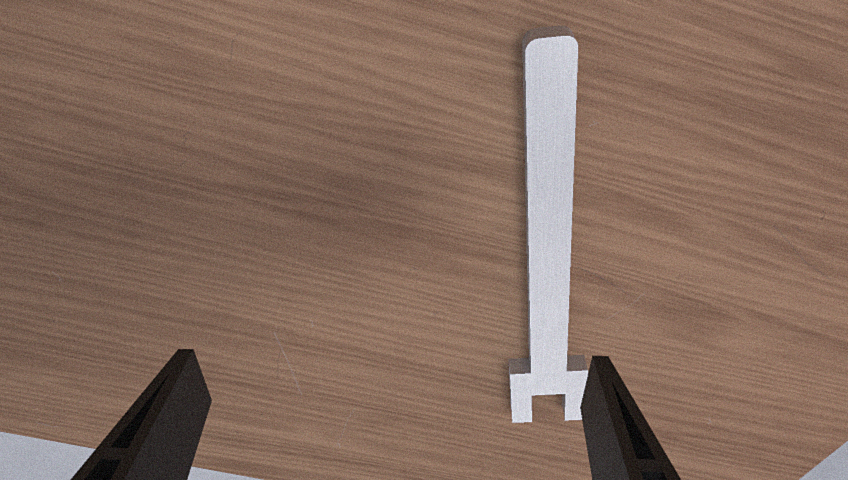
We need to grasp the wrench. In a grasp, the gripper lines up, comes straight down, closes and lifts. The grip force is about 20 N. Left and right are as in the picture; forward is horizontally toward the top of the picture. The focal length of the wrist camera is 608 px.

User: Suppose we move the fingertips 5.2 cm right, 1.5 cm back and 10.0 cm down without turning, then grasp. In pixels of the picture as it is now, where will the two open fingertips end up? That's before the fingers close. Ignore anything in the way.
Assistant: [452, 180] and [679, 182]

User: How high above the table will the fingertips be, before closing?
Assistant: 0.5 cm

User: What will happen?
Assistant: It's held firmly, and lifts cleanly.
